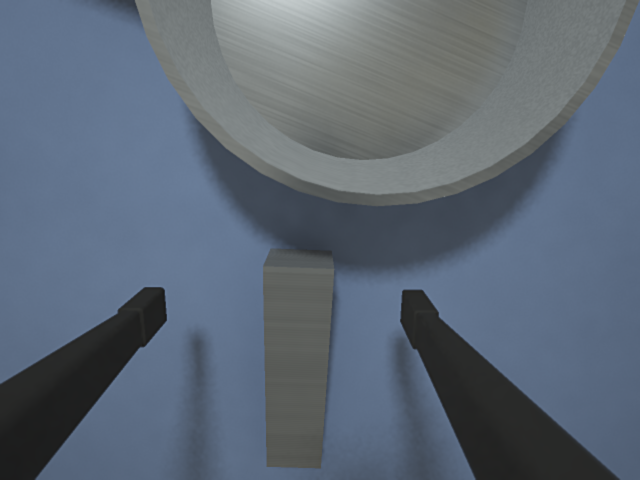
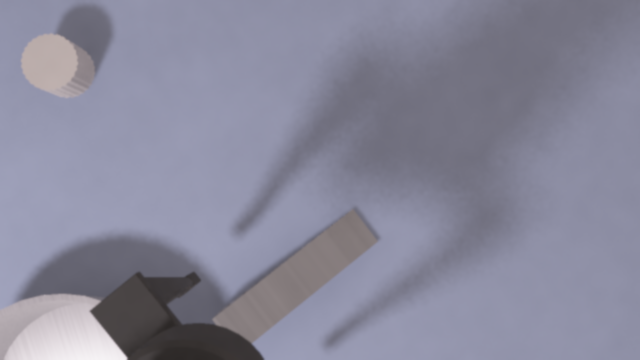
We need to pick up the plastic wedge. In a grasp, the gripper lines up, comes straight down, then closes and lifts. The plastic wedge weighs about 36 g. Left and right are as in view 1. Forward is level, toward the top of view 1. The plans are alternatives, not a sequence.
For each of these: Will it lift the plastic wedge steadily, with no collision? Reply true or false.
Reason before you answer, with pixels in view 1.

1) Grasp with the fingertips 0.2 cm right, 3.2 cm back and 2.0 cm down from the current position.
Open fingertips: [198, 360] and [393, 363]
Their height above the table: 2.2 cm
Way in: clear.
Between the pads: nothing. They close 0.4 cm short of it.
Answer: false

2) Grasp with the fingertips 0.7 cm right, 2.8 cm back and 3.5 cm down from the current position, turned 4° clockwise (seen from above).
Open fingertips: [217, 327] and [395, 340]
Their height above the table: 0.7 cm
Way in: clear.
The fingers overlap it by 1.2 cm from their tips.
Width at the pads: 2.5 cm
Once gripped, the pads press on it head-on.
Weight: about 36 g
Center of mass: [297, 344], 0.4 cm horizontally from the middle of where it's gripped
The pads can hold that.
Answer: true
